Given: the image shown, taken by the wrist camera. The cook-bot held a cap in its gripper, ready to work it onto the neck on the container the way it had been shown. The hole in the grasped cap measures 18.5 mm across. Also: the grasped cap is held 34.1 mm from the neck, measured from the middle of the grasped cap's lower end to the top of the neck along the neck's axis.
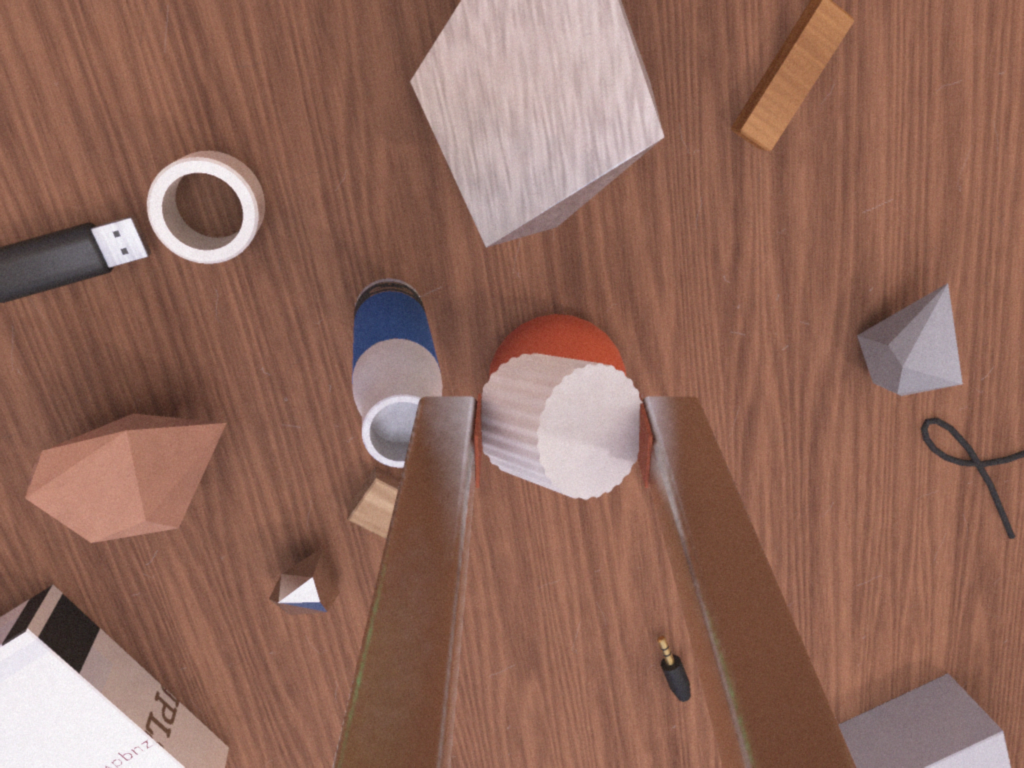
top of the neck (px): (402, 432)
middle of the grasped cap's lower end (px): (528, 414)
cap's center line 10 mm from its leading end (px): (561, 423)
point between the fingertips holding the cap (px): (558, 417)
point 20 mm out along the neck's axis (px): (407, 473)
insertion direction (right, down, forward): [-0.17, -0.37, 0.91]
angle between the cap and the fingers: 37°
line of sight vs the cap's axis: 35°
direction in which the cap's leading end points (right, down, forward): [-0.55, -0.12, 0.83]
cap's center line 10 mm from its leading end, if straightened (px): (539, 437)
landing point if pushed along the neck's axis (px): (499, 353)
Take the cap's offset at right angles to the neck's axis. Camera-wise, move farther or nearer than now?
Farther
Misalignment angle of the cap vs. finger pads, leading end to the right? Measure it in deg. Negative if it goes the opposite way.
-33
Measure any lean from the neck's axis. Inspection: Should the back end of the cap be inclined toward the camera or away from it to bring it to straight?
The back end should be inclined 7° away from the camera.
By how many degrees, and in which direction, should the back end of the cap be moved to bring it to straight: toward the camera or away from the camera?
7°, away from the camera
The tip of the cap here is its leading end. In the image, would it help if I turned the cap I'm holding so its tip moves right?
Yes
